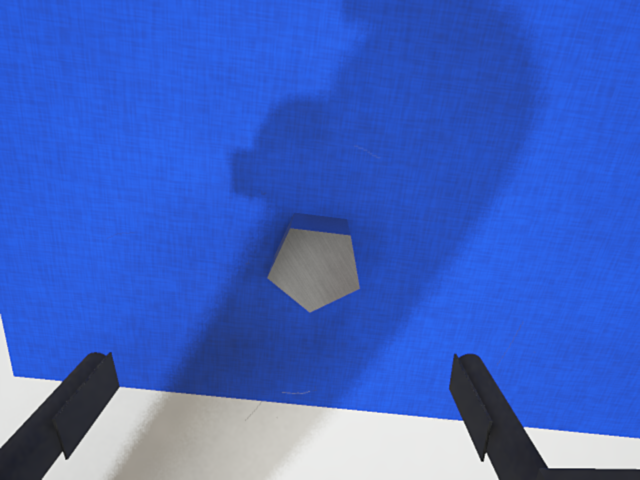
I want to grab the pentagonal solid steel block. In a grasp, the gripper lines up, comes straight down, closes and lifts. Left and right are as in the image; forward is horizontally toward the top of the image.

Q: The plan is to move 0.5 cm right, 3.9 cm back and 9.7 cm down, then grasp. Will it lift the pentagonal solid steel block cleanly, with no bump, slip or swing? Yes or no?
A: No
